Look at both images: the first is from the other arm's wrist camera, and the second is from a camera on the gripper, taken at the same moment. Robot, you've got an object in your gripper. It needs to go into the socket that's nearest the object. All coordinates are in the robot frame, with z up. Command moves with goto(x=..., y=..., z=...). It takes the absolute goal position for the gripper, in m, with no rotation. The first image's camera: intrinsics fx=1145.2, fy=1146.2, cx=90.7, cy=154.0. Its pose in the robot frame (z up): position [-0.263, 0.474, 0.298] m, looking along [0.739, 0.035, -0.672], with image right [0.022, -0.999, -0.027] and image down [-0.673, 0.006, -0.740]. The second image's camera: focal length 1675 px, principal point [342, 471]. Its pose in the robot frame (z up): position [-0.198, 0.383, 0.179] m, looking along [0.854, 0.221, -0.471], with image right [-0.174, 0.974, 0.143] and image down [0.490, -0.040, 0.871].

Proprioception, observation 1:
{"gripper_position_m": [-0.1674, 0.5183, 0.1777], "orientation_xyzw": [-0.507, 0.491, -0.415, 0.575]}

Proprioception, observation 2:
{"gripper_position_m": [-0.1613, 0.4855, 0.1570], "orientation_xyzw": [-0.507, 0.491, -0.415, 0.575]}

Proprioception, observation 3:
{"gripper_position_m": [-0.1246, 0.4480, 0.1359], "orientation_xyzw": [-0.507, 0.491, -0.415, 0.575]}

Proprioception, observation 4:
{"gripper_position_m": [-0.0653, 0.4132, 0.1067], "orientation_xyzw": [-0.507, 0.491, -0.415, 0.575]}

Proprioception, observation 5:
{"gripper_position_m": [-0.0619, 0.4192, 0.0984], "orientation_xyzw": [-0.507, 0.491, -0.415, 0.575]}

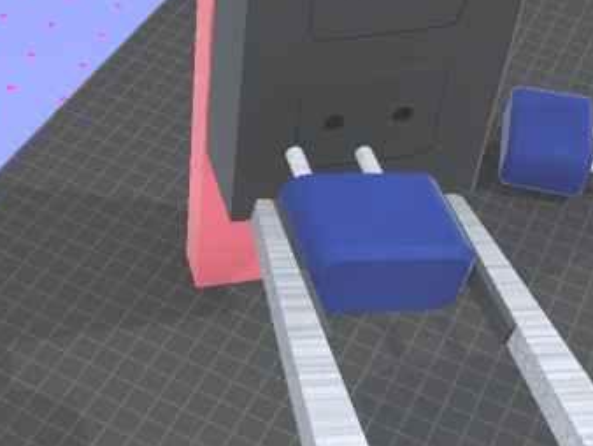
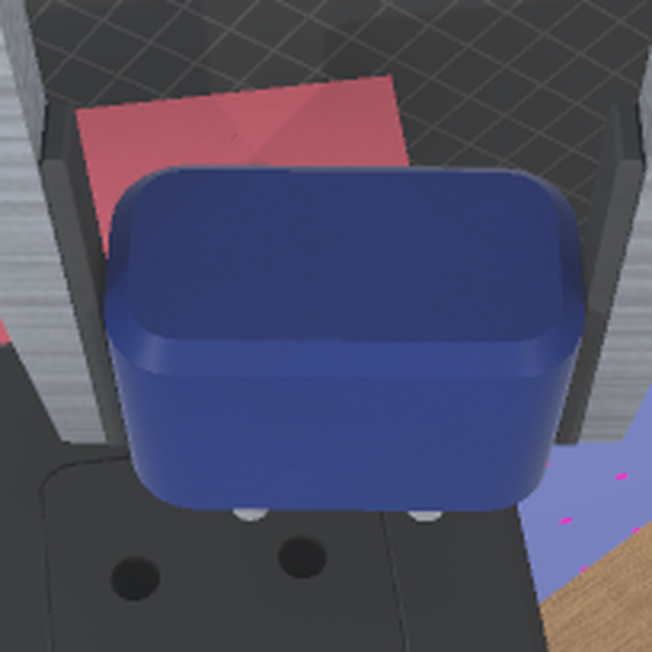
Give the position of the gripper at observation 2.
[-0.1613, 0.4855, 0.1570]
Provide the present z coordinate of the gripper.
0.0984 m
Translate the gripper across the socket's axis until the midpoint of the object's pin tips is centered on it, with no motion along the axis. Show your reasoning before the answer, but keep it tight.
Now at [-0.0619, 0.4192, 0.0984]
Move by [0.0024, -0.0135, 0.0013]
x: -0.0619 + 0.0024 = -0.0595
y: 0.4192 - 0.0135 = 0.4057
z: 0.0984 + 0.0013 = 0.0997
Final answer: goto(x=-0.0595, y=0.4057, z=0.0997)
